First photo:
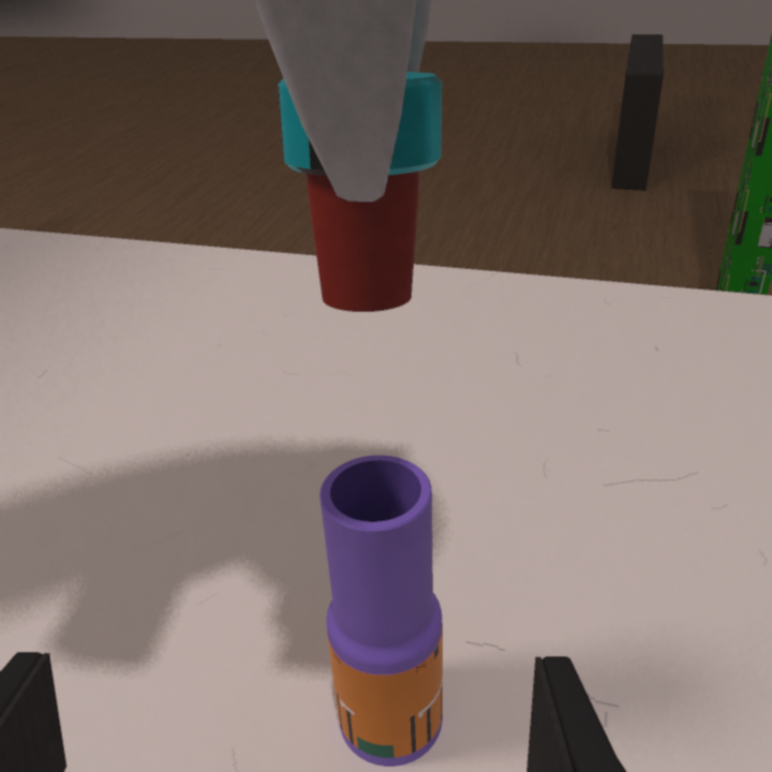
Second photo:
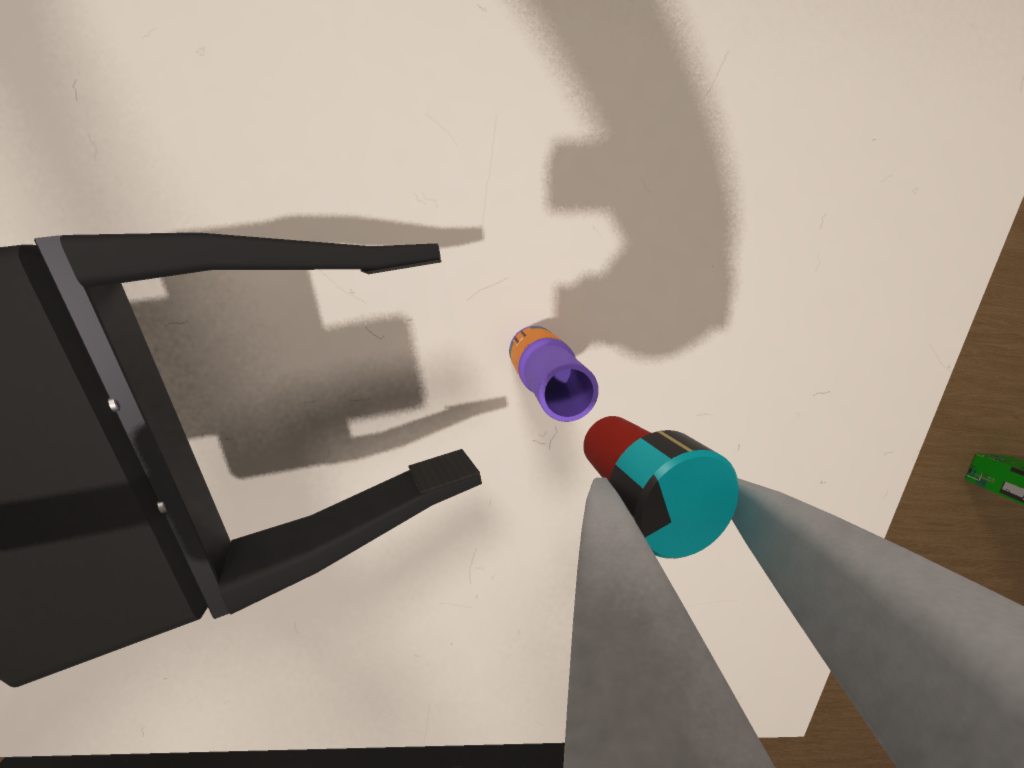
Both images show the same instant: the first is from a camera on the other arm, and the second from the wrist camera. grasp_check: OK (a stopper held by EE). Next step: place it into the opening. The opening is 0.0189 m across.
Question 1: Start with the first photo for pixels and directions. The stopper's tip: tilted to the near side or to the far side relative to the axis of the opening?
near side
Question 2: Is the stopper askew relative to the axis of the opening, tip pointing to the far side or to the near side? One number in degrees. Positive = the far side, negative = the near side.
-9
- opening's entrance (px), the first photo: x=375, y=489
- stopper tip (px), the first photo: x=366, y=297
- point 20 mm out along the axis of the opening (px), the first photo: x=370, y=411
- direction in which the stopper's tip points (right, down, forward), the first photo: [0.02, 0.91, 0.42]
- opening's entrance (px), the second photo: x=569, y=393
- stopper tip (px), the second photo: x=608, y=442
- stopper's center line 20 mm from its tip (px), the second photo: x=648, y=473
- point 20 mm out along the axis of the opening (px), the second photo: x=583, y=410
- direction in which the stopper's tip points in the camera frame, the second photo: [-0.28, -0.26, 0.92]
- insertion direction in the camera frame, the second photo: [-0.12, -0.27, 0.95]
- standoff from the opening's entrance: 44.5 mm
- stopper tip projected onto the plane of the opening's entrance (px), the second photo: x=570, y=395
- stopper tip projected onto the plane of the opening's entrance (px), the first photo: x=379, y=488
